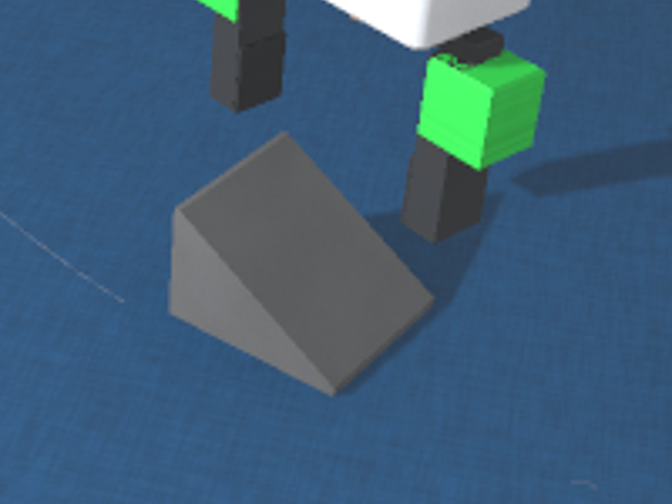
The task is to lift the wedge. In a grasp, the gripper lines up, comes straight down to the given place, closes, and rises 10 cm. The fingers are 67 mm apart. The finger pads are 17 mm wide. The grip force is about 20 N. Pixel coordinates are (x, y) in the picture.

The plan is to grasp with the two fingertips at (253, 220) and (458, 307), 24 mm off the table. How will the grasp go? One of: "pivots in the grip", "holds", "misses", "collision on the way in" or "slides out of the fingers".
collision on the way in
